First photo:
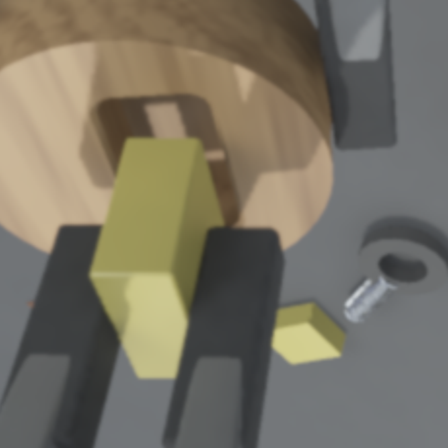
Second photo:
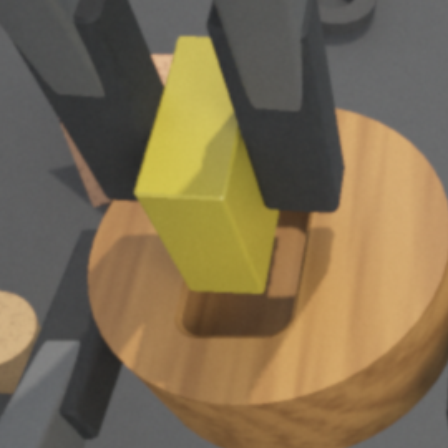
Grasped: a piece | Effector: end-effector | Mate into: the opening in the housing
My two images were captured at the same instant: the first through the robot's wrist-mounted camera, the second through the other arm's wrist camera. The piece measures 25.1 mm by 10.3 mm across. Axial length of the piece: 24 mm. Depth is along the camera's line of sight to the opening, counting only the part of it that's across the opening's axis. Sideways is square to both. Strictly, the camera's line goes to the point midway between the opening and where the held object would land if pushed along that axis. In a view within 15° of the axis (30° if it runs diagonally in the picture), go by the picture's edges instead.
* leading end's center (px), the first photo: [182, 196]
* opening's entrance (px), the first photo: [173, 172]
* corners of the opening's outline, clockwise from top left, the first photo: [90, 103], [206, 96], [243, 230], [144, 237]
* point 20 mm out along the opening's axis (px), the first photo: [163, 284]
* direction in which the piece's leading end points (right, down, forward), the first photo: [-0.01, -0.80, 0.60]
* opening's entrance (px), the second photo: [250, 242]
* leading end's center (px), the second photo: [242, 217]
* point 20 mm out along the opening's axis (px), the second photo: [204, 155]
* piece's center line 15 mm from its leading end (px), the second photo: [217, 155]
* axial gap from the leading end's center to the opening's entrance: 0.26 cm
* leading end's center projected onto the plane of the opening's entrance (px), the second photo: [247, 227]
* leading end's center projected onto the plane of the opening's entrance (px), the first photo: [183, 183]
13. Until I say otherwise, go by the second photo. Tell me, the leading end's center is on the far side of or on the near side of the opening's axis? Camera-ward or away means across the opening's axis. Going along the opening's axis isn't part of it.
far side
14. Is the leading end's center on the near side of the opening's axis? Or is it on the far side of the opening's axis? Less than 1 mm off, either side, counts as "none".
far side
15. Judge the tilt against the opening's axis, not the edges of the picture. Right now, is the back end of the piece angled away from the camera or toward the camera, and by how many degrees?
Toward the camera, 4.7 degrees
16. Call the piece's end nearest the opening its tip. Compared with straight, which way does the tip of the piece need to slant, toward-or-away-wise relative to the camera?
Toward the camera
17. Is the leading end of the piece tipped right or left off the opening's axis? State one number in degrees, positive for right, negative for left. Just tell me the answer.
-3.4
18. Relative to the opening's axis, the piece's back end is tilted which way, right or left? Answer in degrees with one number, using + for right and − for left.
3.4
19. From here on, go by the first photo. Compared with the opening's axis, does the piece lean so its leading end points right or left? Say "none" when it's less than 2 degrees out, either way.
right
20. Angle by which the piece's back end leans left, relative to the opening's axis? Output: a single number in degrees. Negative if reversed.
5.7
